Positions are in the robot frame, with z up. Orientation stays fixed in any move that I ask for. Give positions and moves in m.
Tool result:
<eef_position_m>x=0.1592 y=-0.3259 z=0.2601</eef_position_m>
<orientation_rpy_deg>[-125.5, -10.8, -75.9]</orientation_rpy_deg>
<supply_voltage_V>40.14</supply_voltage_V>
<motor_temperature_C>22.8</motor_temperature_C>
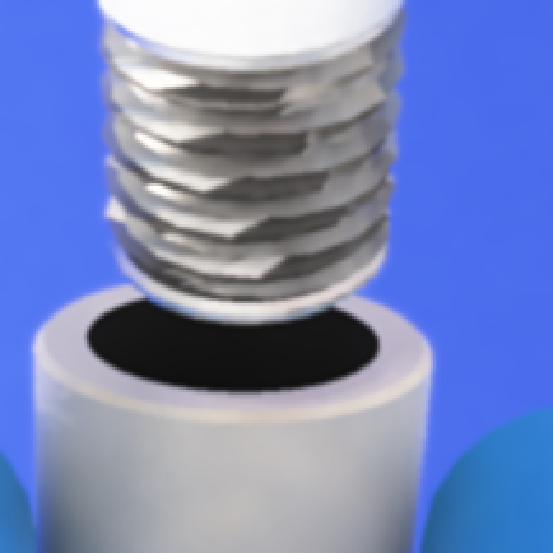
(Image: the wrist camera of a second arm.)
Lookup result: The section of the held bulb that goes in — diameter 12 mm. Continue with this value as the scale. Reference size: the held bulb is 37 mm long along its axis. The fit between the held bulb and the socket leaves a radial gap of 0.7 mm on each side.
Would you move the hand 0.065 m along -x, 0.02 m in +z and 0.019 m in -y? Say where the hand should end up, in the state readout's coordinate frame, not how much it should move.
x=0.0942 y=-0.3449 z=0.2801

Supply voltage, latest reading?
40.14 V
